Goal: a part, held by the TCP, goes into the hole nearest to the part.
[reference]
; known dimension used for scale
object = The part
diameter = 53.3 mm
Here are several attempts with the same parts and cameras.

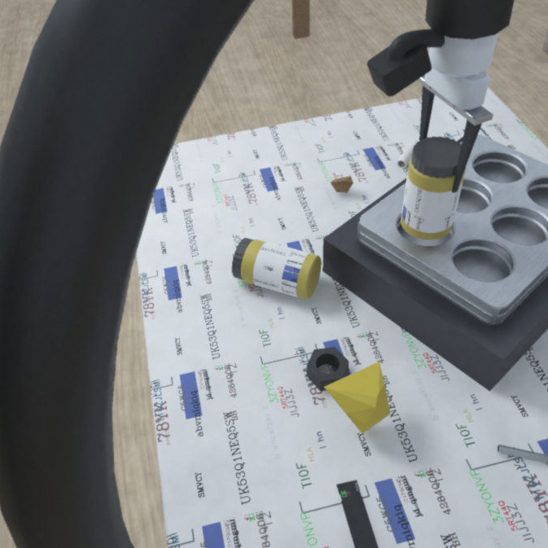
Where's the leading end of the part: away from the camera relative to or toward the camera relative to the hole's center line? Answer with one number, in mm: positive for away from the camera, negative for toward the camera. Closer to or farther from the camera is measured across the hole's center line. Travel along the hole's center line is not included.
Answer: -9.0
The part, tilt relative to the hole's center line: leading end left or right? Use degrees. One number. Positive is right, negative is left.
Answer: 0
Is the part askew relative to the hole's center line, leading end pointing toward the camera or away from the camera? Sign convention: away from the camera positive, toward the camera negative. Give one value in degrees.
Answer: 0
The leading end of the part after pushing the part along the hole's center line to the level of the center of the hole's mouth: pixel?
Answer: [424, 231]
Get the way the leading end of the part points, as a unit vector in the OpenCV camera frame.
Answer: [0.07, 0.69, 0.72]
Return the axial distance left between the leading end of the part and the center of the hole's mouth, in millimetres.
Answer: 11.1 mm

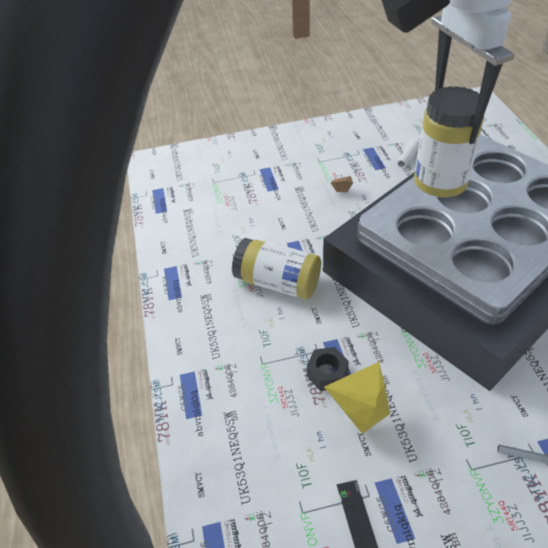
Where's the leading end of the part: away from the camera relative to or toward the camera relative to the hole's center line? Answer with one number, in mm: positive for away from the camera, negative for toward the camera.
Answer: 5.7
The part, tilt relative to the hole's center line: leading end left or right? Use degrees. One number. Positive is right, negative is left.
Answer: 0
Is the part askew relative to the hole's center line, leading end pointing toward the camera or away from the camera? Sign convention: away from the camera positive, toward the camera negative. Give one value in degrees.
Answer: 0
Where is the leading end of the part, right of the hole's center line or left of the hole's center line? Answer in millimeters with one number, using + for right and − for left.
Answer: 6.5
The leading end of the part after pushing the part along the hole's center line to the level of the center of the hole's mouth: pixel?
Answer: [432, 223]
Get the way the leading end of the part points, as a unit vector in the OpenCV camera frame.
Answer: [0.07, 0.69, 0.72]
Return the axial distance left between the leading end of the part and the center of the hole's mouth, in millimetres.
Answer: 58.5 mm

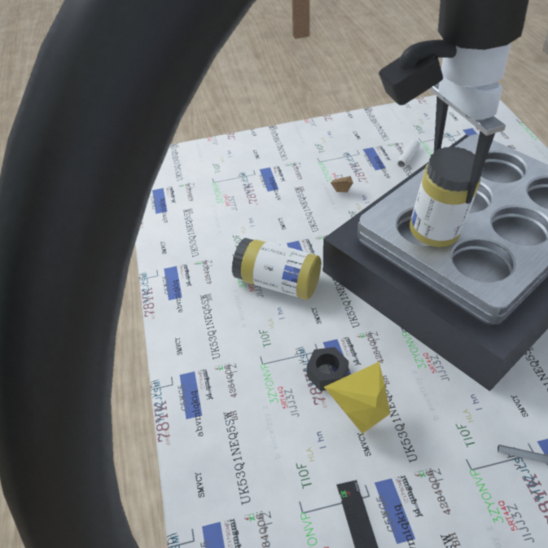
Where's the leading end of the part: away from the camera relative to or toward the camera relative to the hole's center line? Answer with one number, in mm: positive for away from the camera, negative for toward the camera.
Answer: -6.1
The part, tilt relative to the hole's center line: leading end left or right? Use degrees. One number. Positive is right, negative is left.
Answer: -4
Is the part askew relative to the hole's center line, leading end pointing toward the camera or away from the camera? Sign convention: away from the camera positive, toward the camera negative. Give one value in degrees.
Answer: 4
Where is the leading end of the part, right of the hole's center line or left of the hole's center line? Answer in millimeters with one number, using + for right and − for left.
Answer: 10.2
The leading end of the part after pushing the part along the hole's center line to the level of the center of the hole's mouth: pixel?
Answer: [434, 230]
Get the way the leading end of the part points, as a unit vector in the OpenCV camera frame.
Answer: [0.02, 0.63, 0.78]
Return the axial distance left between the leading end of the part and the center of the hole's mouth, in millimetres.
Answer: 2.6 mm

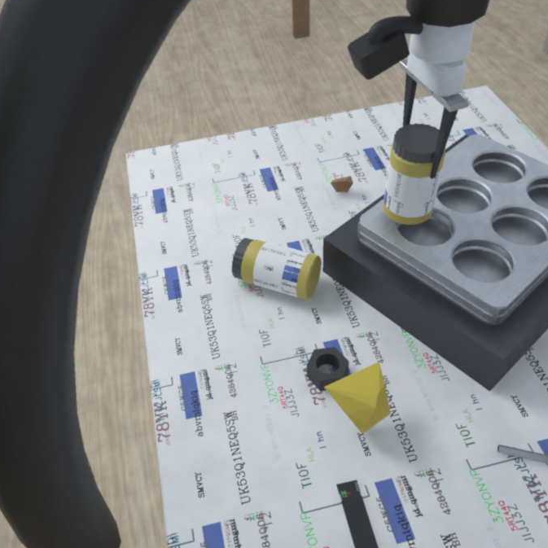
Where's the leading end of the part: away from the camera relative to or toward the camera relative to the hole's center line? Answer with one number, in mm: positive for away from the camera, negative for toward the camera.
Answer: 9.7
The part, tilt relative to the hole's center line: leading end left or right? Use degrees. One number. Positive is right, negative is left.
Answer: -1
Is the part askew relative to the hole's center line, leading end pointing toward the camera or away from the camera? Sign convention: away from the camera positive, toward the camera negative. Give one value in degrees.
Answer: 0
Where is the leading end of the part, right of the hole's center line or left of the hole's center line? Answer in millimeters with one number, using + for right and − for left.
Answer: -22.1
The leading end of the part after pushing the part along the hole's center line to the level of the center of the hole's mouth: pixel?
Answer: [405, 216]
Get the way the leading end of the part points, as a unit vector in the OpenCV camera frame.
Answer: [0.05, 0.69, 0.72]
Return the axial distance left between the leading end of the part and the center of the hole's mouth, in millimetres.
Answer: 11.1 mm

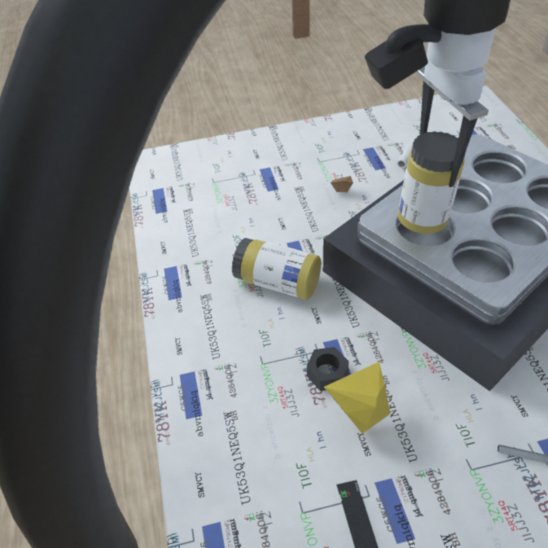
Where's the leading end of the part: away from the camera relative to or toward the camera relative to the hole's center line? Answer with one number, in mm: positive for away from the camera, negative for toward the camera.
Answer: 1.4
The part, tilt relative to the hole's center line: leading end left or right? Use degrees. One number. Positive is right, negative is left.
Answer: -2
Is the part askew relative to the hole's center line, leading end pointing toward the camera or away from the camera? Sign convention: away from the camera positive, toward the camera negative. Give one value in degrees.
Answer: -1
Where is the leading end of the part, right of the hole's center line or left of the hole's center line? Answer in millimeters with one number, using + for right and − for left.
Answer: -4.4
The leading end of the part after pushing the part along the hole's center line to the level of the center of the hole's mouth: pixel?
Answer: [421, 223]
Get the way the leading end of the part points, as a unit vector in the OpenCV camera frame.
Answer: [0.03, 0.70, 0.72]
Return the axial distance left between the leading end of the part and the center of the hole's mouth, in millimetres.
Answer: 9.1 mm

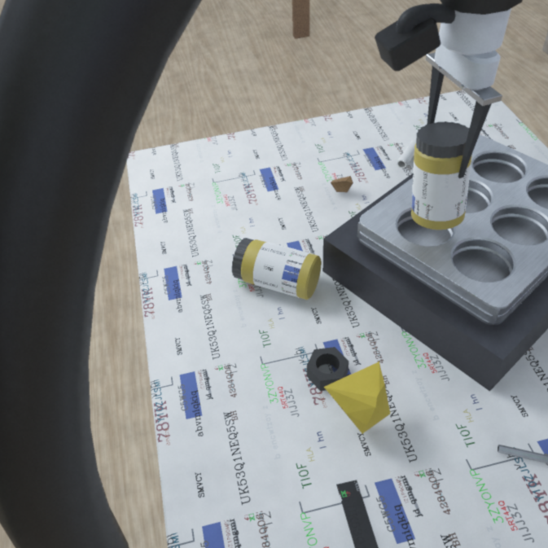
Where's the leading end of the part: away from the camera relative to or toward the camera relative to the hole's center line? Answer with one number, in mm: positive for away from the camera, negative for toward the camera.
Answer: -13.1
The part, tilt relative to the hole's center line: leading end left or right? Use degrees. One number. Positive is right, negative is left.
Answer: 6
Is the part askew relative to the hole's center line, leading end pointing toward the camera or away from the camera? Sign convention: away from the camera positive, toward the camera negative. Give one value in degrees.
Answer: -6
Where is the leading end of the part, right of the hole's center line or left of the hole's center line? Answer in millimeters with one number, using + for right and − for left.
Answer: 10.4
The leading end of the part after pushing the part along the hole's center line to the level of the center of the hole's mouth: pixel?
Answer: [433, 235]
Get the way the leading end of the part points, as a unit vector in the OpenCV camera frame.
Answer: [0.13, 0.78, 0.61]
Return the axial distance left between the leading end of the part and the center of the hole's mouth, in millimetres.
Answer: 28.6 mm
